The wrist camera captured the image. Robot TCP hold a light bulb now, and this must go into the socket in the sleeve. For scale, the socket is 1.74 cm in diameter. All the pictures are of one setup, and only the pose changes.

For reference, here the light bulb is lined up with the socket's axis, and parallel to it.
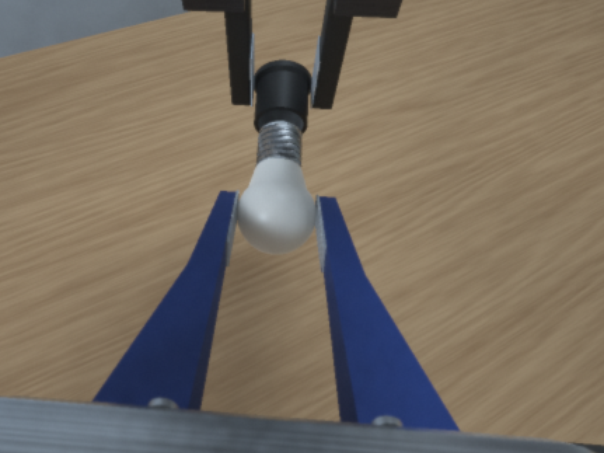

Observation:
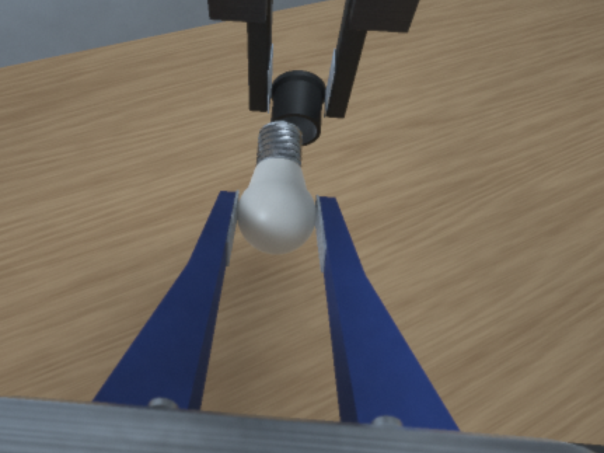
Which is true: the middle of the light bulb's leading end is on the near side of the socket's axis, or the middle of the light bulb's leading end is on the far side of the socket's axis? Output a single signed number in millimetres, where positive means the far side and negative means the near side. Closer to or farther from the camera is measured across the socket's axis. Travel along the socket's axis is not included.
-8.7
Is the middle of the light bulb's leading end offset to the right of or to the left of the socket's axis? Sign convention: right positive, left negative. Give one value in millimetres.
-5.7
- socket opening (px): [295, 130]
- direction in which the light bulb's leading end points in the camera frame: [0.07, -0.86, 0.51]
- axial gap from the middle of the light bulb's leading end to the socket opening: 9.4 mm

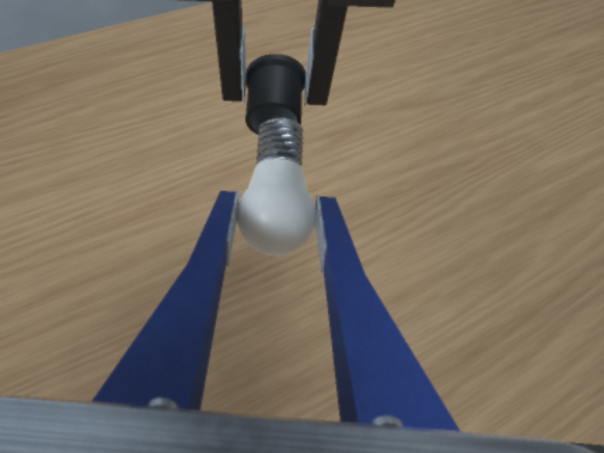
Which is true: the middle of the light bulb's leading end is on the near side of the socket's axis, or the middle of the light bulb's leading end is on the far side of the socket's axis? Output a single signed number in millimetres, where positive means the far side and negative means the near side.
3.1
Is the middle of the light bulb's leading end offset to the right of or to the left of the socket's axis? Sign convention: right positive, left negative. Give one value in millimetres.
3.1
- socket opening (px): [273, 121]
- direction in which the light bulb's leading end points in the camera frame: [0.08, -0.91, 0.40]
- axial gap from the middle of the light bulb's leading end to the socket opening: 1.1 mm

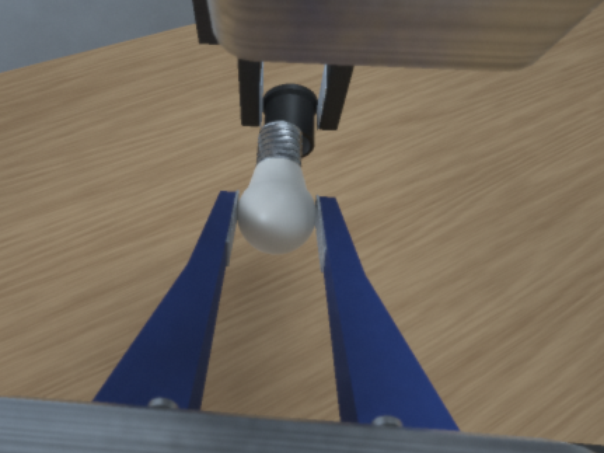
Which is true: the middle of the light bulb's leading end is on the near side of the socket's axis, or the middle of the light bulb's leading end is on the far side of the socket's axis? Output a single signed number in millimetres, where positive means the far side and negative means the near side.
-11.1
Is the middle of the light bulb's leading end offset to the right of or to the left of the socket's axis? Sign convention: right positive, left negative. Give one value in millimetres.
-3.4
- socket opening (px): [288, 145]
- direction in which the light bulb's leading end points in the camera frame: [0.07, -0.86, 0.51]
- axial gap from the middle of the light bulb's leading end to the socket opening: 2.8 mm

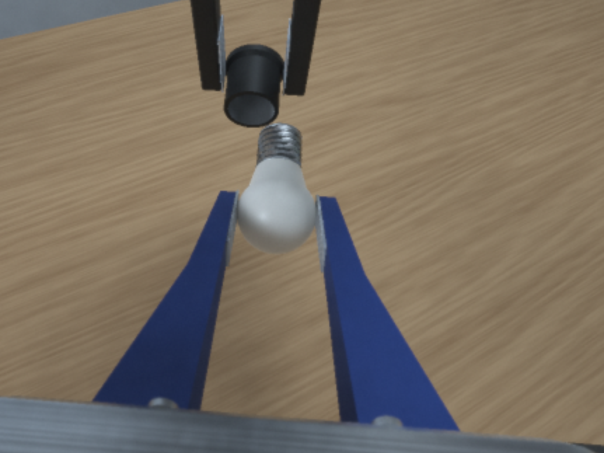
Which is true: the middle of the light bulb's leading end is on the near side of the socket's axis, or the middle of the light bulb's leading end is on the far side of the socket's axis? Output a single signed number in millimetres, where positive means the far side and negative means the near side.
8.0
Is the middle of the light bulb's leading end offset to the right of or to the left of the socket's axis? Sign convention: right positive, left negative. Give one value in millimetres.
11.7
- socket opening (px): [251, 110]
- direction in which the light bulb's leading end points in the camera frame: [0.08, -0.83, 0.55]
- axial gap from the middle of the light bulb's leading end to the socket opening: 5.1 mm

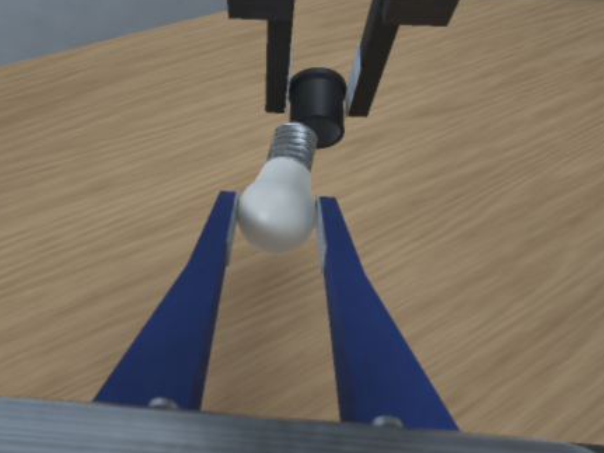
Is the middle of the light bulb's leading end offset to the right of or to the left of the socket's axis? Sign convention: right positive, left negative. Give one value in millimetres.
-7.8
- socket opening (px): [316, 132]
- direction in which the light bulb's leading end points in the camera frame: [0.24, -0.84, 0.49]
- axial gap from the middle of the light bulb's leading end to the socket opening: 1.5 mm

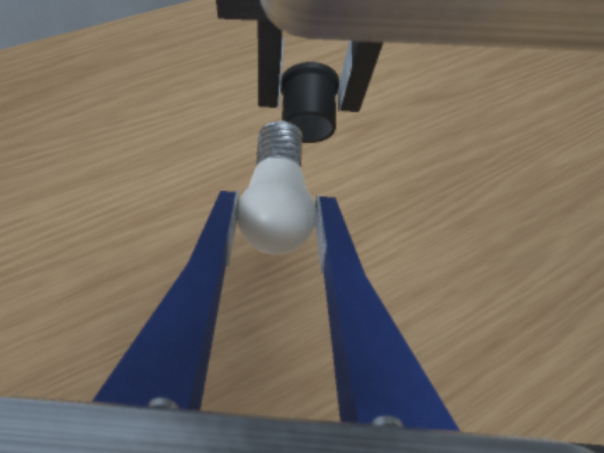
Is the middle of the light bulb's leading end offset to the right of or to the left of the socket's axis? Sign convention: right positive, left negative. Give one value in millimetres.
-10.6
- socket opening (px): [308, 128]
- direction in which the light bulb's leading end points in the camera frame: [0.07, -0.86, 0.51]
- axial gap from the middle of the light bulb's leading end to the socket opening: 3.3 mm

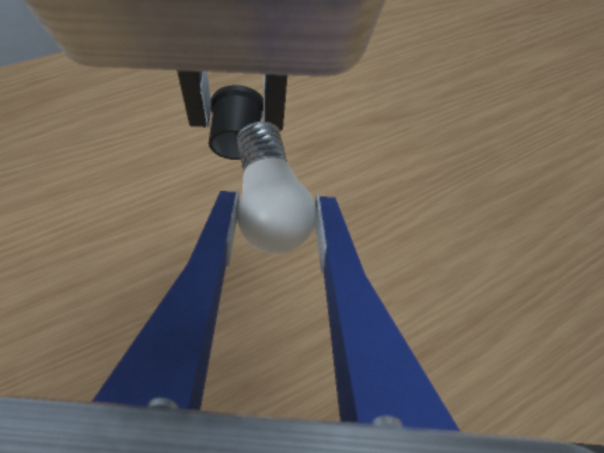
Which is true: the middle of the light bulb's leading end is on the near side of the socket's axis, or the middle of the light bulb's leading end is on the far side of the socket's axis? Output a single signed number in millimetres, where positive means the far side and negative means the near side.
-14.6
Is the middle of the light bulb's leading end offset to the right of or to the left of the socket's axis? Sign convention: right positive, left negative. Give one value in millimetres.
9.2
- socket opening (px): [233, 145]
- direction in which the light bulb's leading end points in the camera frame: [-0.17, -0.85, 0.50]
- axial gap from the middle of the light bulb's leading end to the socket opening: 4.3 mm
